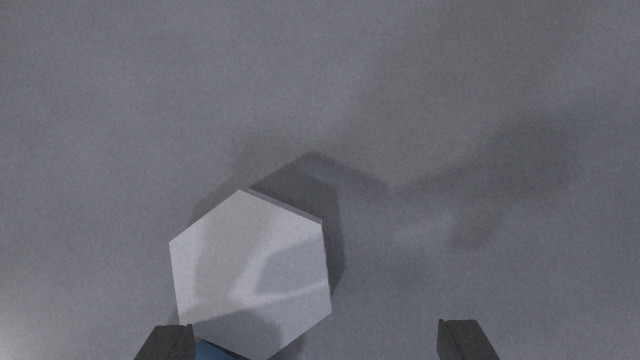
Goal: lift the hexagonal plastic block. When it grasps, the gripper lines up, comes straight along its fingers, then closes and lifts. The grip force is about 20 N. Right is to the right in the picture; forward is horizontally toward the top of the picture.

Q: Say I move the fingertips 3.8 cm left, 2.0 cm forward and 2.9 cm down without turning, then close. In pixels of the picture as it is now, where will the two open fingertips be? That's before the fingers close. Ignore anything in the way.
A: [136, 267] and [337, 263]

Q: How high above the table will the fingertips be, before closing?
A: 0.9 cm

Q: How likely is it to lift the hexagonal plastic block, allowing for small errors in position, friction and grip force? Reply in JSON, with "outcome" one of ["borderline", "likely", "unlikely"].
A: {"outcome": "likely"}

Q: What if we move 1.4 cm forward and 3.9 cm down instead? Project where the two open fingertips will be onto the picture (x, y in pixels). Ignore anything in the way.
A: [222, 276] and [414, 272]
